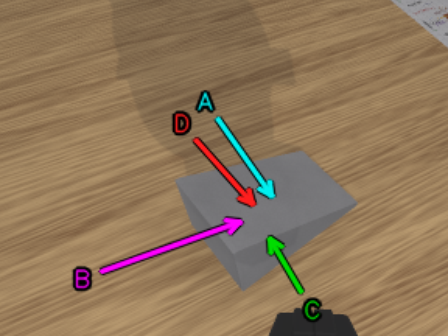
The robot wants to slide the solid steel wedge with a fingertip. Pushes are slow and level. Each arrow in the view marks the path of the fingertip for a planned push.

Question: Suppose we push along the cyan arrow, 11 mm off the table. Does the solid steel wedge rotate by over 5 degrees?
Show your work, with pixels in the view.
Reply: The push goes from (218, 119) to (271, 195).
In the view, it goes mostly down.
The center of mass is at (258, 212).
The push's line passes right of the center of mass.
Pushing down, right of the center of mass, turns it clockwise.
Answer: Yes
